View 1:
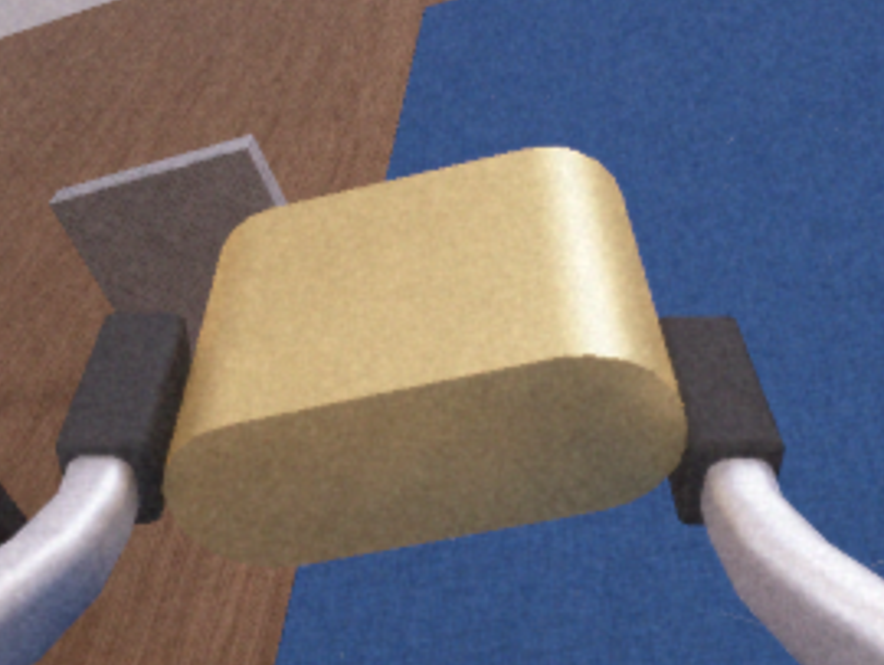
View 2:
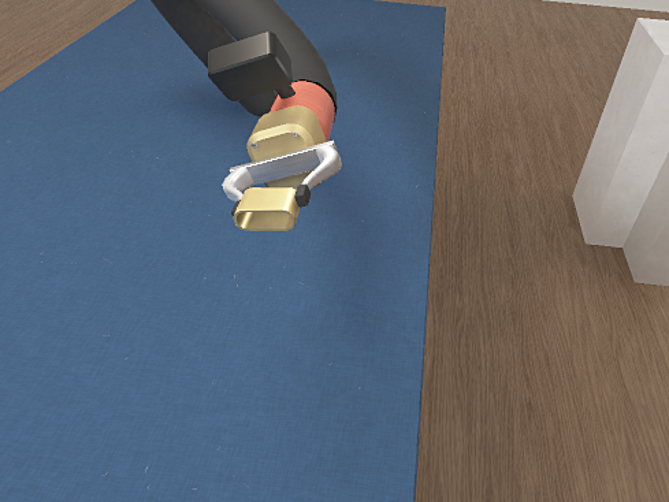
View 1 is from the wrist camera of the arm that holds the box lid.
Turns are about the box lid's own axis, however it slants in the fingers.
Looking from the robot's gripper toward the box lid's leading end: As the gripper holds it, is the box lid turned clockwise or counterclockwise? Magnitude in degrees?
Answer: 15.9 degrees counterclockwise
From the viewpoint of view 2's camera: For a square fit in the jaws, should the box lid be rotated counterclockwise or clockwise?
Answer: counterclockwise
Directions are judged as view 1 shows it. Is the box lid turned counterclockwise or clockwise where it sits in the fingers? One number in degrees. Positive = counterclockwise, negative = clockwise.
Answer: 15.9
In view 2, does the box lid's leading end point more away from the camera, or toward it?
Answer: toward
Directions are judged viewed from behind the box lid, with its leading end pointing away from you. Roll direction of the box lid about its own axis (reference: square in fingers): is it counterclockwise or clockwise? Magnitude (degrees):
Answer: 15.9 degrees counterclockwise
